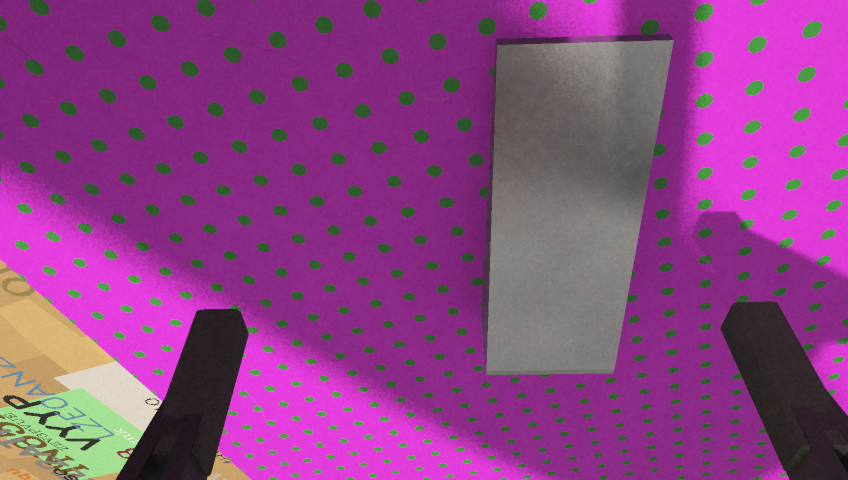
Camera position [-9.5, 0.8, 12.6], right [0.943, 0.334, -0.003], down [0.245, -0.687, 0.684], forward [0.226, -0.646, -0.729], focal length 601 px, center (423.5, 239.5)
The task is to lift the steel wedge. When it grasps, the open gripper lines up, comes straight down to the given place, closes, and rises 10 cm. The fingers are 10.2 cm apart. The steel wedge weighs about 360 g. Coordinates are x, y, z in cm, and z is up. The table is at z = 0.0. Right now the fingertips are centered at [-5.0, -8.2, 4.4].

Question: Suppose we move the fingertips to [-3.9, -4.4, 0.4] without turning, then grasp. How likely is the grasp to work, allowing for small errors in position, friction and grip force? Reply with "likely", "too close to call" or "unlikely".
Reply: too close to call
